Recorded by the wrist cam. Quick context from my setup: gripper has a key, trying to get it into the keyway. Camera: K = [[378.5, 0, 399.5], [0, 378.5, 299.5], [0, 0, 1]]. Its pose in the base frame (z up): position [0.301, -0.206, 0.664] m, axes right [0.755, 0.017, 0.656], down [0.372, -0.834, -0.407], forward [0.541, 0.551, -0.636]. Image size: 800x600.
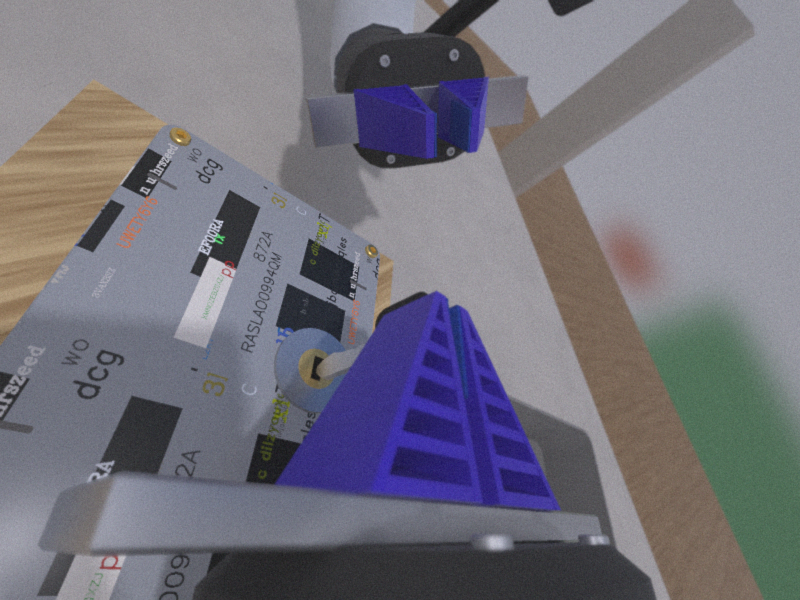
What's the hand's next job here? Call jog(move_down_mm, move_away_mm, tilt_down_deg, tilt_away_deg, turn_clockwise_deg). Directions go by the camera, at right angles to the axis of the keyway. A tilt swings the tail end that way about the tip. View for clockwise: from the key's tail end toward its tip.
jog(-1.1, -0.2, -4, -4, 4)
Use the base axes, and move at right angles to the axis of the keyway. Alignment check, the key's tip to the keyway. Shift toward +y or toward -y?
+y
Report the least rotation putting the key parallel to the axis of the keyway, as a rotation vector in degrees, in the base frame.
[0, -6, 0]
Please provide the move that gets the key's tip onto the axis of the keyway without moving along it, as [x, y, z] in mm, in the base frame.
[-0.9, 0.7, 0.0]
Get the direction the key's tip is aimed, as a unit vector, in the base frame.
[-0.11, 0.01, -0.99]
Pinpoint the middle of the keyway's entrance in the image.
(317, 368)
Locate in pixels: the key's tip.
(319, 370)
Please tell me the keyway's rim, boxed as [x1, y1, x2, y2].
[310, 355, 323, 381]
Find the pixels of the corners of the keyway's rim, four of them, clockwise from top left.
(314, 355), (323, 358), (319, 381), (310, 378)
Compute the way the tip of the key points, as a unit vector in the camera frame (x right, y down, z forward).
[-0.73, 0.36, 0.58]
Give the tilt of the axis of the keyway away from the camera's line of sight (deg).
34.9
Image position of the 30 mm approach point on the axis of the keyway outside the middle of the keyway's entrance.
(376, 334)
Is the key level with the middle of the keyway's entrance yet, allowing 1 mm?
yes
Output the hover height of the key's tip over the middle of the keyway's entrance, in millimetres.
0.3
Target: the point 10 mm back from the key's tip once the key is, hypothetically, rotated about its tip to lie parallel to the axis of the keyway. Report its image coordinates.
(337, 361)
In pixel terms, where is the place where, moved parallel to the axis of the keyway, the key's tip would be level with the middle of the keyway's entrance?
(319, 371)
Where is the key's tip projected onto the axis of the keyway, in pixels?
(317, 368)
